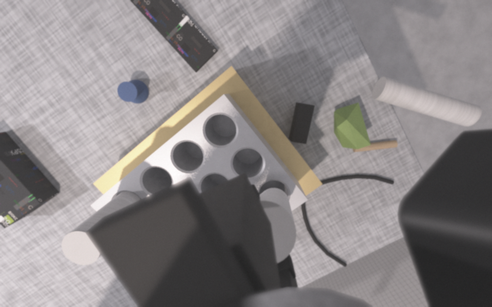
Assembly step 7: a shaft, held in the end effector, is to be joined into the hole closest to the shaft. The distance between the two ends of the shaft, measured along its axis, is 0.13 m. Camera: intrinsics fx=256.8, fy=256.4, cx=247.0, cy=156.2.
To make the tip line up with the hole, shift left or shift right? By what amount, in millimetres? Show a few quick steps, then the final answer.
Tip at (273, 203), hole at (273, 195)
Gap along the axis ≈ 18.4 mm
Pushed straight in, it lands at (272, 195)
Its miss has a component of 1.5 px left
Scale that way ≈ 0.97 px/mm
Offset = 1.5 / 0.97 = 1.5 mm
So: 1.5 mm right

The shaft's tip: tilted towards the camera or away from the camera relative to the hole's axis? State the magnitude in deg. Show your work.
Tip at (273, 203)
50 mm back along its center line: (271, 210)
If it were straight, that would be at (279, 230)
The difference has a component of 19.7 px towards the camera
At about 1.18 px/mm, that's 19.7 / 1.18 = 16.7 mm
Its back end leans asin(16.7 / 50) = 20° that way, so its tip points away from the camera
So: 20° away

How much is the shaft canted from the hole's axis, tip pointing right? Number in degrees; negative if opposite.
3

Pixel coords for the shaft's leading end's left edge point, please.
(258, 206)

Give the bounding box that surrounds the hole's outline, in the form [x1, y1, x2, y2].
[258, 181, 288, 208]

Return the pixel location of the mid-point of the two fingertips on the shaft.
(261, 227)

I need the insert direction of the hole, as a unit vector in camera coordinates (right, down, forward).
[0.01, -0.25, 0.97]

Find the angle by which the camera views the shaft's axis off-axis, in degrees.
6

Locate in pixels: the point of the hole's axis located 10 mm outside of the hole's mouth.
(274, 198)

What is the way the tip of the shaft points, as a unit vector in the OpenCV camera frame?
[0.14, 0.07, 0.99]
